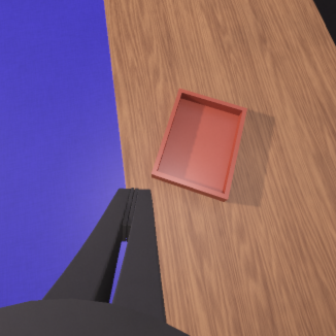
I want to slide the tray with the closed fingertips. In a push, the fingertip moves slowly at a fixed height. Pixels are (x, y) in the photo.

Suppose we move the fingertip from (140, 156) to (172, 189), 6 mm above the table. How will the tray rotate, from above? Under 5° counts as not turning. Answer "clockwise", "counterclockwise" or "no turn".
counterclockwise
